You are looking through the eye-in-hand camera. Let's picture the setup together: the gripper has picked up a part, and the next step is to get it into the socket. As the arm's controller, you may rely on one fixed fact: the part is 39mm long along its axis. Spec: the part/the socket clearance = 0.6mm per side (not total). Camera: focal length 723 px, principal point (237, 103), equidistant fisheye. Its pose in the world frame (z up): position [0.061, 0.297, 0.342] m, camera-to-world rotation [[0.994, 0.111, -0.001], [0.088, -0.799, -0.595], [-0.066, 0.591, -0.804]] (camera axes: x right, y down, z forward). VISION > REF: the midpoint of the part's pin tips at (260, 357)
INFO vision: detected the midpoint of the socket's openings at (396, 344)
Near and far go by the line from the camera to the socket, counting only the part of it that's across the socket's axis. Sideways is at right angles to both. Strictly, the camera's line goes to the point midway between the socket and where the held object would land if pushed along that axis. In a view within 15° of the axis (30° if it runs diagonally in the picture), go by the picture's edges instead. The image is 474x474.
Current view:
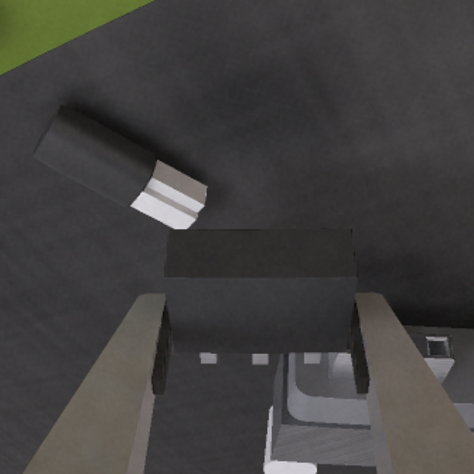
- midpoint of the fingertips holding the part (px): (260, 300)
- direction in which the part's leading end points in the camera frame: [0.02, 0.79, 0.61]
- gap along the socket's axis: 15.7 mm
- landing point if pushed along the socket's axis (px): (253, 391)

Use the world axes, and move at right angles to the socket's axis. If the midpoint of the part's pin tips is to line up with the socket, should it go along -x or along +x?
+x

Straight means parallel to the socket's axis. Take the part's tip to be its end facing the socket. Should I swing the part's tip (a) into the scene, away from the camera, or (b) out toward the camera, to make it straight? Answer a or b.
b

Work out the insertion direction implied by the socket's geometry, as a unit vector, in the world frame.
[0.00, -1.00, 0.00]

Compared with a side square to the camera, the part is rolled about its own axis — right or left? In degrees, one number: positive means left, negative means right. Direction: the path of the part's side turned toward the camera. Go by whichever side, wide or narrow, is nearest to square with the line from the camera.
0

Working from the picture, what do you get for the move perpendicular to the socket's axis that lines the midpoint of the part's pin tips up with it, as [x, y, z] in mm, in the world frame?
[38.3, 0.0, -18.2]

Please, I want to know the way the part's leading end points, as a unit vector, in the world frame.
[0.11, -0.99, -0.03]

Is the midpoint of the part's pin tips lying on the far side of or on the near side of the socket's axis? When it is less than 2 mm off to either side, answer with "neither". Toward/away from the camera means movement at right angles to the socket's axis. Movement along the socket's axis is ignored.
near side

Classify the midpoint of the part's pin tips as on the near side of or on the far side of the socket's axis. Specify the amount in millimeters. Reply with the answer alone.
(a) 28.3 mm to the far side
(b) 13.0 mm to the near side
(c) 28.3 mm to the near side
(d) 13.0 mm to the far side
c

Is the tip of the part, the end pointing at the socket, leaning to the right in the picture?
Yes

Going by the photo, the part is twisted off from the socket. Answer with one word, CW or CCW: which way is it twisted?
CCW

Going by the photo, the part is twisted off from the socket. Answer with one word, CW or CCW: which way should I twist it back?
CW
